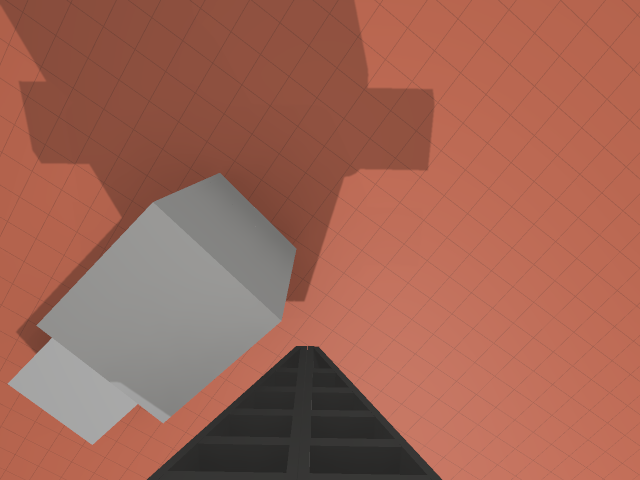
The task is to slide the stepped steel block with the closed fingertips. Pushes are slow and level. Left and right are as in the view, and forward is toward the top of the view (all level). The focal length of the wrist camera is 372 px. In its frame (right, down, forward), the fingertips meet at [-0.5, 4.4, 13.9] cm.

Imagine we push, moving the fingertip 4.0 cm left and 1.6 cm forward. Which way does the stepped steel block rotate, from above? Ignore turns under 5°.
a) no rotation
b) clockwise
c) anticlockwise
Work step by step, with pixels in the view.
The push goes from [307, 358] to [194, 318].
In the view, it goes mostly left.
The center of mass is at [166, 305].
The push's line passes through the center of mass.
Pushing left, through the center of mass, slides it with almost no turn.
Answer: a

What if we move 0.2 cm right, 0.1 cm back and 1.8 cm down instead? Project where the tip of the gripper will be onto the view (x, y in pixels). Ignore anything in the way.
[312, 336]

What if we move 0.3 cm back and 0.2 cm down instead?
[308, 362]

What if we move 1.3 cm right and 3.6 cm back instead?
[339, 435]
